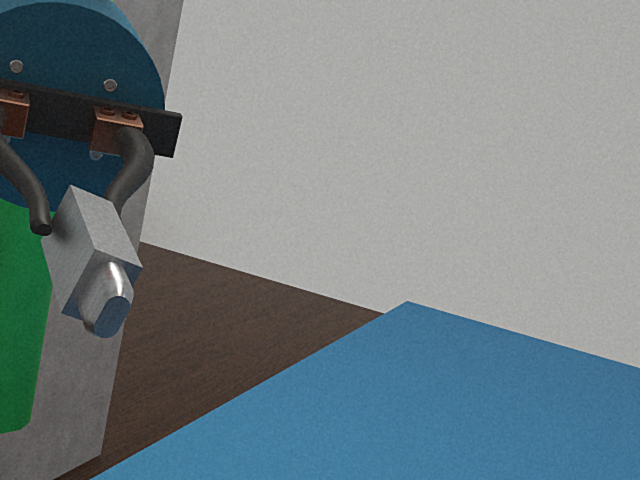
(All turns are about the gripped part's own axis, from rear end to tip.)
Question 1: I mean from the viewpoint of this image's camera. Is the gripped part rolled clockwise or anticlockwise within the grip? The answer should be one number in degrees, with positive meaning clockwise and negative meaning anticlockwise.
16
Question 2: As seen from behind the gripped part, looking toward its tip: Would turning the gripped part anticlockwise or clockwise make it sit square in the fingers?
clockwise
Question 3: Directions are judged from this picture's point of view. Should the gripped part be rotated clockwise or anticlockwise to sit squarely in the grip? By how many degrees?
16 degrees anticlockwise
